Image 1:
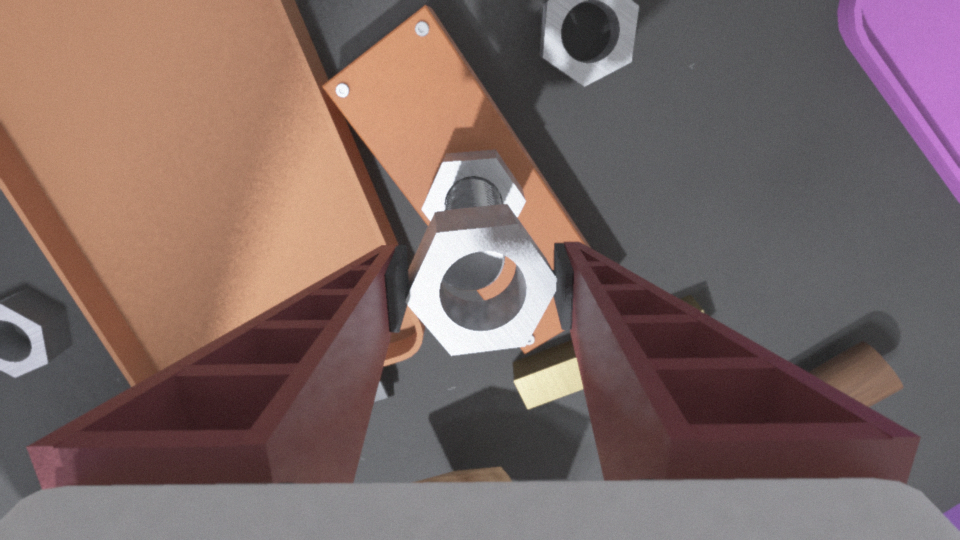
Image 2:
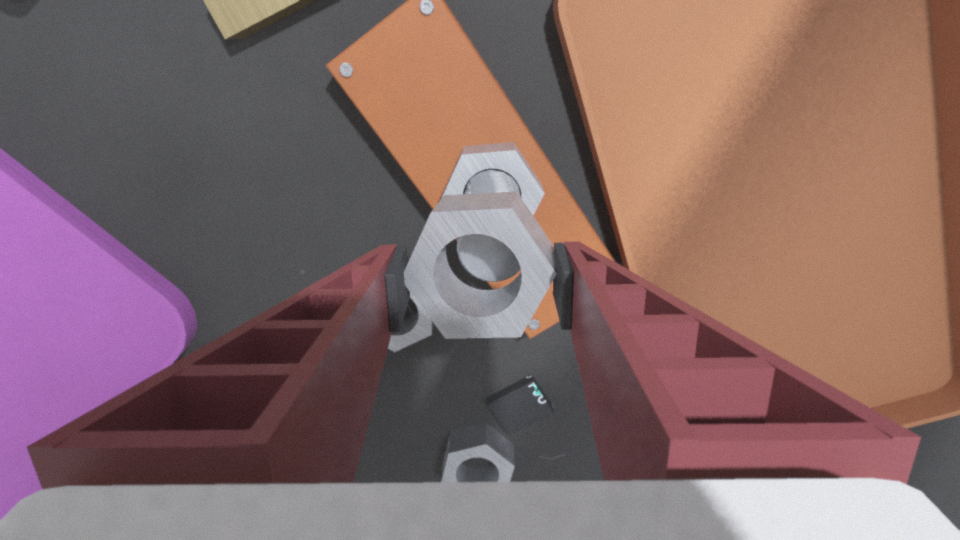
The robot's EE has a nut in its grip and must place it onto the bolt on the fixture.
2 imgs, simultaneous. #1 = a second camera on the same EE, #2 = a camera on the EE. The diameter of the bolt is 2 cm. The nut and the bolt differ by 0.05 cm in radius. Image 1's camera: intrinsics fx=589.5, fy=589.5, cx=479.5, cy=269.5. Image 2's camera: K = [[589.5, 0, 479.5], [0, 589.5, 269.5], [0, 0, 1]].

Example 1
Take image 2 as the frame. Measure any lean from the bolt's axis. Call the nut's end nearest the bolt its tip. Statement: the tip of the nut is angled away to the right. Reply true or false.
true
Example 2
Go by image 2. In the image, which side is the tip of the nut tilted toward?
Right
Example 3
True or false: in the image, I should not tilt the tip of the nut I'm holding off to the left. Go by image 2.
False
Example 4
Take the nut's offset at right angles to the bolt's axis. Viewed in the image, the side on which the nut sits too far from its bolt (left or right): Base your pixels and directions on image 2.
Left
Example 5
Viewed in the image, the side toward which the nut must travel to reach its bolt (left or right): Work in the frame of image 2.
Right
